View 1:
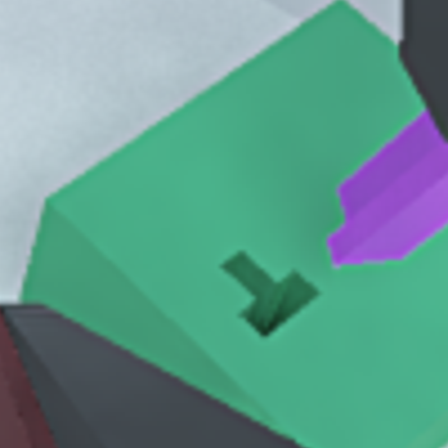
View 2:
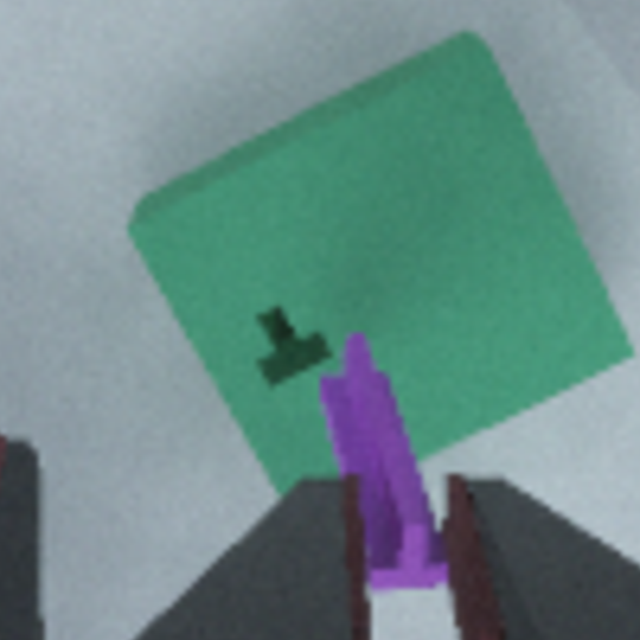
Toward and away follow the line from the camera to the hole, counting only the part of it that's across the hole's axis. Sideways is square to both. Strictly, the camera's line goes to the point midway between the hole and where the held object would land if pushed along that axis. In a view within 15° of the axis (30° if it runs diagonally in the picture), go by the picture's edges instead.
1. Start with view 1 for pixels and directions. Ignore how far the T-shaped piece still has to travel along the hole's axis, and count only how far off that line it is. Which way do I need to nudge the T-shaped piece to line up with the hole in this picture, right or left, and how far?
Left, 6.3 mm
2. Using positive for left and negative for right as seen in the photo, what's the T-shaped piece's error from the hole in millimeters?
-6.3 mm
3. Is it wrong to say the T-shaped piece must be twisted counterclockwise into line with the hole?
No
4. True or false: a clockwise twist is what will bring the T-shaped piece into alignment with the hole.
False
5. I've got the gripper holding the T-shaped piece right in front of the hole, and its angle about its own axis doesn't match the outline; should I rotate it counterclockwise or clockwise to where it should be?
Rotate it 28° counterclockwise.
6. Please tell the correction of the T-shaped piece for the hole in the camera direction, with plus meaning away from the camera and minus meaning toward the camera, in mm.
-5.4 mm
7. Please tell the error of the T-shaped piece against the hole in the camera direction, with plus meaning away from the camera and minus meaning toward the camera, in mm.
+5.4 mm
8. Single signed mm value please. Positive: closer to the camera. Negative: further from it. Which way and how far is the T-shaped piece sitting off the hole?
-5.4
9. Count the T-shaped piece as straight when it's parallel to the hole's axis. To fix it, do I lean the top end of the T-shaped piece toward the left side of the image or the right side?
Left side
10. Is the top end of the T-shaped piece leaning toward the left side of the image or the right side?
Right side
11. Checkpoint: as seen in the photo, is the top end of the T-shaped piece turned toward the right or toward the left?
right
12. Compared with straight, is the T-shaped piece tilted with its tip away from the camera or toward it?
It's tilted with its tip away from the camera.
